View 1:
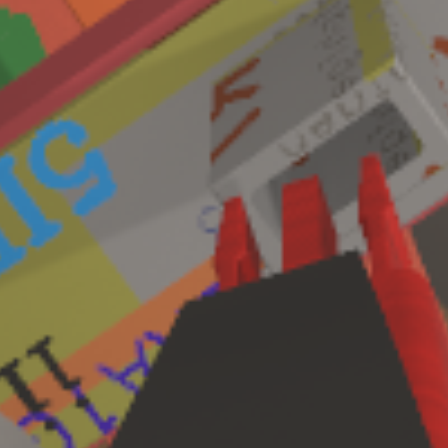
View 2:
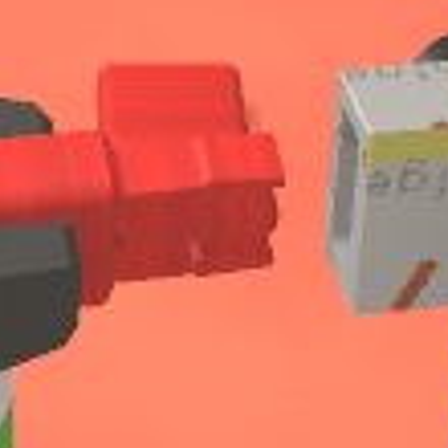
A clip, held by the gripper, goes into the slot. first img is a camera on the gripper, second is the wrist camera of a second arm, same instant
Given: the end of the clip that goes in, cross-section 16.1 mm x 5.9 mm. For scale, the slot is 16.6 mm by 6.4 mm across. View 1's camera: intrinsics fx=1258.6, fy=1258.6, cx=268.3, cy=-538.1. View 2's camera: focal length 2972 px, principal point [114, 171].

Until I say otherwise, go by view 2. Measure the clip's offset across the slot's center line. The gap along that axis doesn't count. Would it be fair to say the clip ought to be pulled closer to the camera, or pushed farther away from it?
pulled
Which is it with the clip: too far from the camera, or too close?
Too far from the camera, 3 mm.
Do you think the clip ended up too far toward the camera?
No
